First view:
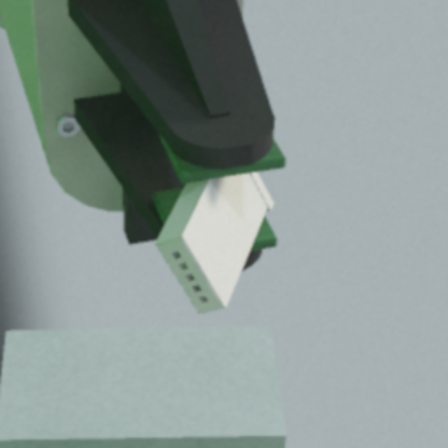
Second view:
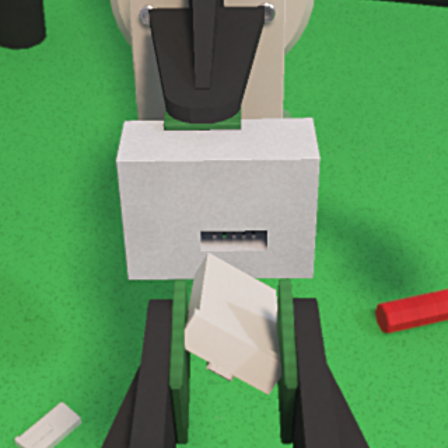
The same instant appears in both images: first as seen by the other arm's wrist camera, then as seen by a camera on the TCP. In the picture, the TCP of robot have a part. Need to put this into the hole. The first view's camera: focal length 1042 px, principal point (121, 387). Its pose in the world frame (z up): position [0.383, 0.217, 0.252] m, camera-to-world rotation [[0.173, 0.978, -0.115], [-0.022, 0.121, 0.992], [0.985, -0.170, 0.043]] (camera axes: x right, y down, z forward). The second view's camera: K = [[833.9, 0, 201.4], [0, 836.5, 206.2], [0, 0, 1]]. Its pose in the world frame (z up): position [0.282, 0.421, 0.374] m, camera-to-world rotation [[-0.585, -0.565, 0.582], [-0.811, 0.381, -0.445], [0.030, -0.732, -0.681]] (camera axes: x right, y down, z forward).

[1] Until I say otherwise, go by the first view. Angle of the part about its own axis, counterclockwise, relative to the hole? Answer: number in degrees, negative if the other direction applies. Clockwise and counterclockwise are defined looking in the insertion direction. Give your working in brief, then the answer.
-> Across its leading end, its midline runs from (167, 241) to (211, 312)
Matched to the hole, that would run from (191, 240) to (189, 312)
So it's rolled about 31° clockwise
Final answer: -31

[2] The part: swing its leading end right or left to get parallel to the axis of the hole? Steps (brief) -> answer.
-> Leading end at (190, 277)
20 mm back along its center line: (226, 198)
If it were straight, that would be at (184, 192)
The difference has a component of 42.3 px right
At about 6.58 px/mm, that's 42.3 / 6.58 = 6.4 mm
Its tail end leans asin(6.4 / 20) = 19° that way, so its leading end points left
Final answer: right

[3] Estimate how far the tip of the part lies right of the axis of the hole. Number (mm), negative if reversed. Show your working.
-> Leading end at (190, 277), hole at (101, 427)
Gap along the axis ≈ 27.7 mm
Pushed straight in, it lands at (200, 425)
Its miss has a component of 99.5 px right
Scale that way ≈ 8.27 px/mm
Offset = 99.5 / 8.27 = 12.0 mm
Final answer: 12.0

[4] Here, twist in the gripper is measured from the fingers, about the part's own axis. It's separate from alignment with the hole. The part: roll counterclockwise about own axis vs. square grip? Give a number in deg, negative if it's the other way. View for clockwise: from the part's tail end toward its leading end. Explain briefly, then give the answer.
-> Across its leading end, its midline runs from (167, 241) to (211, 312)
Square in the fingers, that would run from (191, 240) to (188, 312)
So it's rolled about 31° clockwise
Final answer: -31

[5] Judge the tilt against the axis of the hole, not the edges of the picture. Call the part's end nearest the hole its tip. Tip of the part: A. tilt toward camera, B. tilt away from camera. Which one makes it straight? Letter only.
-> B
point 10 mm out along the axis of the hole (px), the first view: (102, 369)
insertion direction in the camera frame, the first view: [0.00, 0.72, -0.69]
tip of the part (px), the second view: (235, 281)
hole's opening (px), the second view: (233, 241)
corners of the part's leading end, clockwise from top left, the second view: (208, 251), (275, 289), (261, 311), (194, 273)
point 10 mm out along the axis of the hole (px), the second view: (234, 271)
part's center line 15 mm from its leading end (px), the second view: (233, 317)
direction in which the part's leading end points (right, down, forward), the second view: [0.05, -0.26, 0.96]
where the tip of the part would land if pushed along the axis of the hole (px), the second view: (233, 191)

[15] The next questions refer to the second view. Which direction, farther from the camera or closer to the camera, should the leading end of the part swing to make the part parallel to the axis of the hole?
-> closer

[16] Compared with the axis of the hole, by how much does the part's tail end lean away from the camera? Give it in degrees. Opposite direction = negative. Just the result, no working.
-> -19
